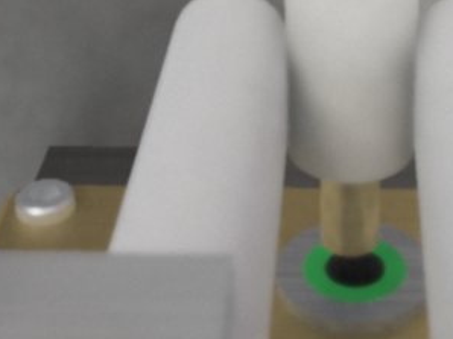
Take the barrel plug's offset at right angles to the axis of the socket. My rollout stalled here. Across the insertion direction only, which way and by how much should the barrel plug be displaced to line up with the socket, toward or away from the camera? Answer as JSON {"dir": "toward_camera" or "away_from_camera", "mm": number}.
{"dir": "away_from_camera", "mm": 1.9}
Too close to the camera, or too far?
Too close.
